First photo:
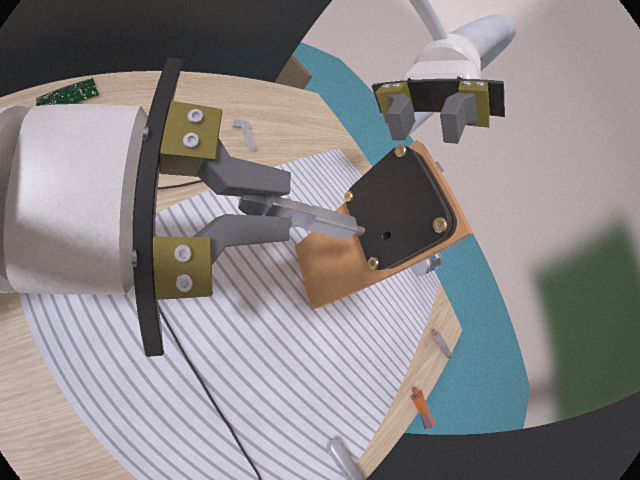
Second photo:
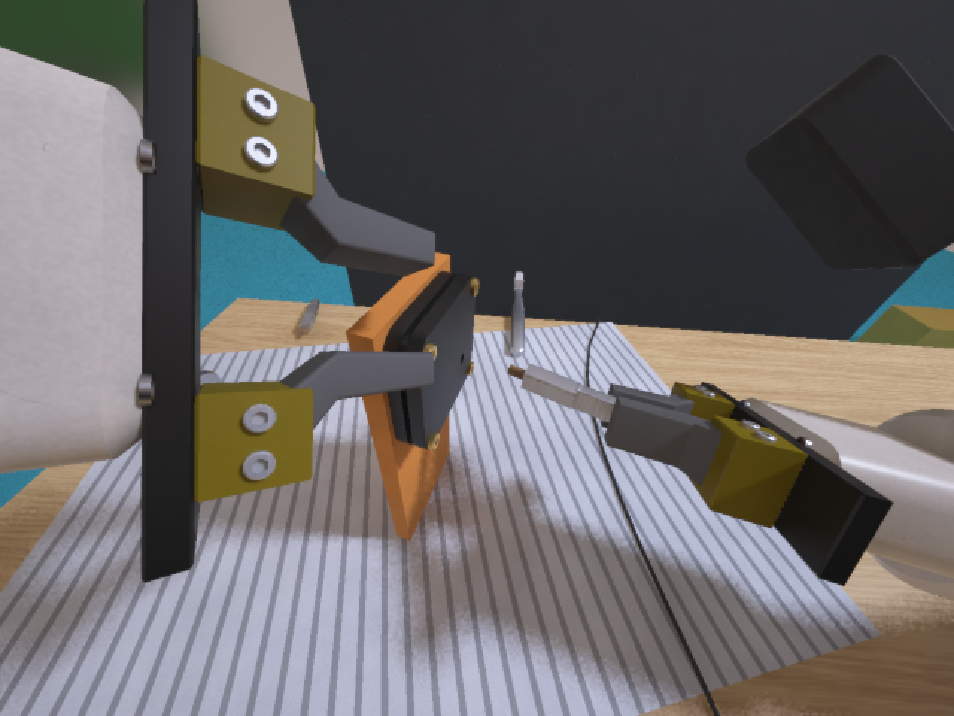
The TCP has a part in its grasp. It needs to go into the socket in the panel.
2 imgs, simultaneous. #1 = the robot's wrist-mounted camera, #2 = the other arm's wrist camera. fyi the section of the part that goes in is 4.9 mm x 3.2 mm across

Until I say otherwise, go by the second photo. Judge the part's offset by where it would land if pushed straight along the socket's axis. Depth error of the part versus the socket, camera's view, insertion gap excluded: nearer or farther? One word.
nearer

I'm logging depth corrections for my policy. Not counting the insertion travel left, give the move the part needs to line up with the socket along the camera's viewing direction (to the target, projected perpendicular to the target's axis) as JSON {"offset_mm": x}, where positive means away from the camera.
{"offset_mm": 1.7}

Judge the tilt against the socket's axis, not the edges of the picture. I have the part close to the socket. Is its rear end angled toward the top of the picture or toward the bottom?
Bottom

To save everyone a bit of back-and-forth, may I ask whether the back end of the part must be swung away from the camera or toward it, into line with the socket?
Away

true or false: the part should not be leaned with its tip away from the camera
true

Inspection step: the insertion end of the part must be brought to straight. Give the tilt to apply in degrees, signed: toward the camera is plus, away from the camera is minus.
8°
